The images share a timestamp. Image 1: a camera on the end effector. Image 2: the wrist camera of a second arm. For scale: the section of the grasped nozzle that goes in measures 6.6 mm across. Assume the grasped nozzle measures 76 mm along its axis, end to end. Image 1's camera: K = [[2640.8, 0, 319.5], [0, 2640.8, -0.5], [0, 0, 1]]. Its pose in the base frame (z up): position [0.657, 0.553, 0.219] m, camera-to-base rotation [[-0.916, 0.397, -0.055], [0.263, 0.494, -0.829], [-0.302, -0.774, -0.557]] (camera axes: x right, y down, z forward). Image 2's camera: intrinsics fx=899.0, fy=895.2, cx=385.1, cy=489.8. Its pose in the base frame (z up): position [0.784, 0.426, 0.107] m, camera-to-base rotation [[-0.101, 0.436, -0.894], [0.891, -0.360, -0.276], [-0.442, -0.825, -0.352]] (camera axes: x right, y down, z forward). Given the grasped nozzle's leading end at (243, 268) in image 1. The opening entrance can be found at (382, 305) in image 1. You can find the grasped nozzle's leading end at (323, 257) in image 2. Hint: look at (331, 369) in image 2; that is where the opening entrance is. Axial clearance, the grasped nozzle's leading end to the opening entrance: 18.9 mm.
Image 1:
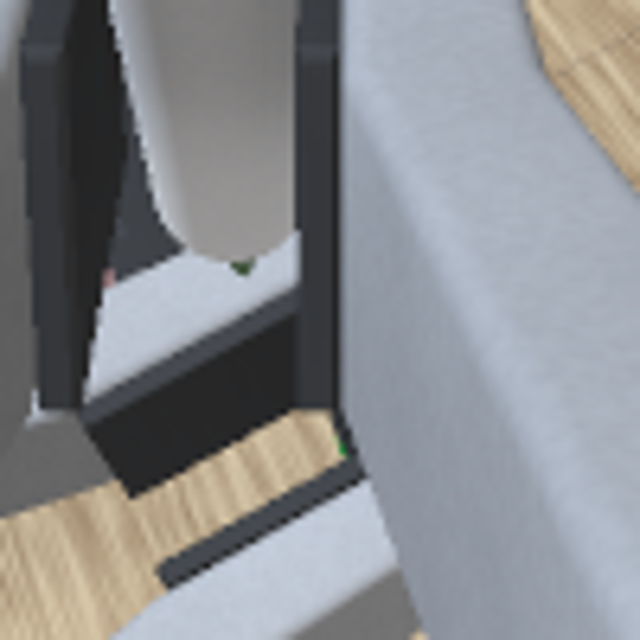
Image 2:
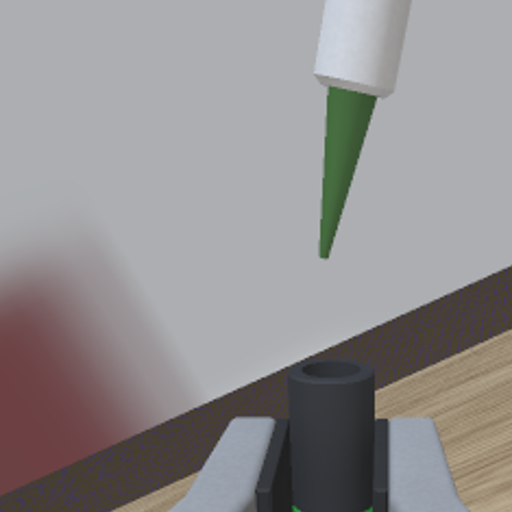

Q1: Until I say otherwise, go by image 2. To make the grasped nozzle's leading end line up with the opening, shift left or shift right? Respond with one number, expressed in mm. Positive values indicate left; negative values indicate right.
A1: -0.7

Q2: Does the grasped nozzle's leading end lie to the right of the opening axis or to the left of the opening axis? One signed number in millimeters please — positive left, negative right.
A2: 0.7

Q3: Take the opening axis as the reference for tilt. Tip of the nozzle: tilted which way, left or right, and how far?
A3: 12° to the left

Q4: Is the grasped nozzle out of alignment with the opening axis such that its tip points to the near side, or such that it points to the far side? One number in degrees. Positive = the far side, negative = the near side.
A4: 0

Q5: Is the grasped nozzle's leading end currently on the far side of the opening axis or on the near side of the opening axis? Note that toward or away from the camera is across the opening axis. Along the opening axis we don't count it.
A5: Near side

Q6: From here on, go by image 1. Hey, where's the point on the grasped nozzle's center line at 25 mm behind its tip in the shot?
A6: (231, 176)

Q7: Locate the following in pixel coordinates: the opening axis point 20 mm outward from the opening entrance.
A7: (356, 201)

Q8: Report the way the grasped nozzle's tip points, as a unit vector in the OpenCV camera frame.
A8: [0.01, 0.34, 0.94]

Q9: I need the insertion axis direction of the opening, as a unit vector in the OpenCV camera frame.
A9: [0.12, 0.49, 0.86]

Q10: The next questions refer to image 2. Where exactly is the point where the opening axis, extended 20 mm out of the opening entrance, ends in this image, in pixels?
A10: (327, 239)

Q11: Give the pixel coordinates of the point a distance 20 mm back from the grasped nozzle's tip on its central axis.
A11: (350, 105)

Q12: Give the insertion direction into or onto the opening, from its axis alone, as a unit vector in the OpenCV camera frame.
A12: [0.00, 0.92, 0.40]

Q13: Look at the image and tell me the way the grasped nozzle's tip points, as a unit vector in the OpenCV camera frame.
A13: [-0.20, 0.90, 0.38]

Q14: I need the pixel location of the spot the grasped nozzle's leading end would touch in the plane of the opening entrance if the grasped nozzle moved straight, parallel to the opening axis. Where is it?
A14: (327, 387)

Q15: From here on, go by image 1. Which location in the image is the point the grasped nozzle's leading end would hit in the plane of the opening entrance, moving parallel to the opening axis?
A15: (275, 361)
